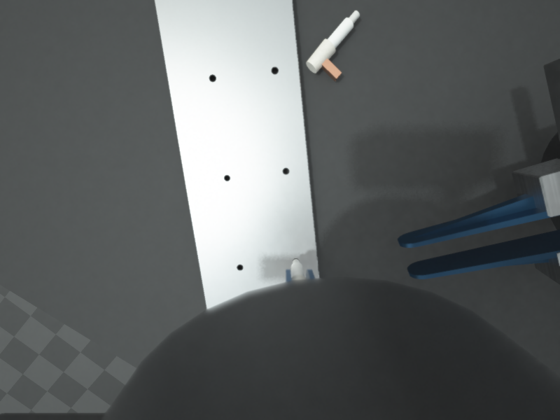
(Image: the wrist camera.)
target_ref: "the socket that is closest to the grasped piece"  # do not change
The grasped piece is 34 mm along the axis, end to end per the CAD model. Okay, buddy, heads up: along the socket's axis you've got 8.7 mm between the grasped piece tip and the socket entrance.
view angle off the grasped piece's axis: 28°

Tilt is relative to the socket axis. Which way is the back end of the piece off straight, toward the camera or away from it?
Away from the camera, by 7°.

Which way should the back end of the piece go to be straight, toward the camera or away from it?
Toward the camera, by 7°.
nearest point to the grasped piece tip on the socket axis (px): x=296, y=266
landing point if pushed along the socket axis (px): x=295, y=256

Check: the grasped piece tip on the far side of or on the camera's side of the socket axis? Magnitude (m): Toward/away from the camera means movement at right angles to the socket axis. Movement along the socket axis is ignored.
camera's side, 0.003 m

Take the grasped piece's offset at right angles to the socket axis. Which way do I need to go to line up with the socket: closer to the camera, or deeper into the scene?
Deeper into the scene.
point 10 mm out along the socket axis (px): x=297, y=267
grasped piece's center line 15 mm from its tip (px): x=297, y=276
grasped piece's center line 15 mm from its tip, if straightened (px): x=297, y=272
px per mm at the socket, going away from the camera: 1.7
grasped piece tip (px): x=295, y=261
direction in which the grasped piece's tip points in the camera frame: [0.00, -0.27, 0.96]
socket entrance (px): x=295, y=261
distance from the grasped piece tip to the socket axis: 0.003 m
